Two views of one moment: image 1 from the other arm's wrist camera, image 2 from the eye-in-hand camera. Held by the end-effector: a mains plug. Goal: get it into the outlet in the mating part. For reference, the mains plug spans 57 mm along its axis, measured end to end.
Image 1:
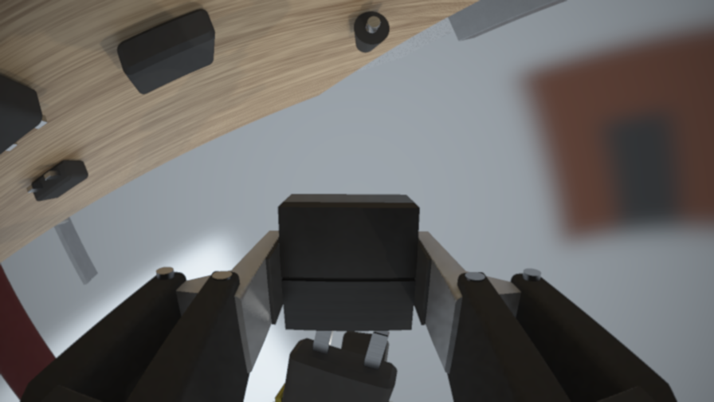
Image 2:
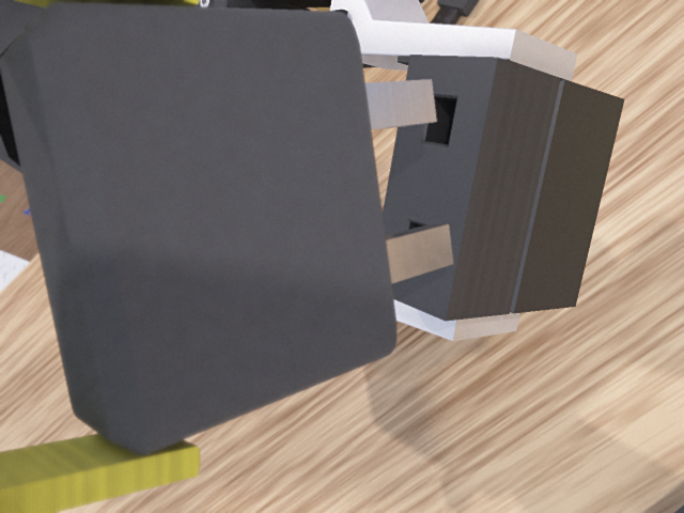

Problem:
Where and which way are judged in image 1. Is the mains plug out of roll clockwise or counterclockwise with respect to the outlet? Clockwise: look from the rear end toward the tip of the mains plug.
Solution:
Counterclockwise
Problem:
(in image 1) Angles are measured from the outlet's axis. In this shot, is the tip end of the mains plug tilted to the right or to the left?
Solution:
It's tilted to the right.
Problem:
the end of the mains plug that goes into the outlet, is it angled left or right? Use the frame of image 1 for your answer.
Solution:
right
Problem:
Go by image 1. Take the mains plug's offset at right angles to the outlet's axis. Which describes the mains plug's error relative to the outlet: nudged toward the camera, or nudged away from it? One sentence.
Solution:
It's nudged away from the camera.
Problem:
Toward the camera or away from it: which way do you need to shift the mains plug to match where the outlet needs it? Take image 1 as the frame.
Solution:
Toward
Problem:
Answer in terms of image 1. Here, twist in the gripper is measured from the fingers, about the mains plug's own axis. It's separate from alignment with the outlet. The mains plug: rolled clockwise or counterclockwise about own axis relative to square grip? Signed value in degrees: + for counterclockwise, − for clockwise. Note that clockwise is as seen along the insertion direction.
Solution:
-1.4
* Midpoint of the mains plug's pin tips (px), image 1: [354, 324]
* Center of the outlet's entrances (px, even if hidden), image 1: [348, 317]
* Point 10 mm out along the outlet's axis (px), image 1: [348, 340]
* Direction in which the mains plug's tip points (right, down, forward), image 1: [0.21, -0.96, -0.16]
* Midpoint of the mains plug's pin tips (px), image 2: [435, 174]
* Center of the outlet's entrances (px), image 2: [427, 184]
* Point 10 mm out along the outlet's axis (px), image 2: [386, 180]
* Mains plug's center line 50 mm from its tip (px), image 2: [123, 231]
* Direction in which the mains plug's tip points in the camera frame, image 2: [0.77, -0.20, 0.61]
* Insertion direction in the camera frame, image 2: [0.75, 0.00, 0.66]
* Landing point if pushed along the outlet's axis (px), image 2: [464, 177]
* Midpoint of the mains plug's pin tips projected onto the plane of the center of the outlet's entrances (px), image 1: [354, 307]
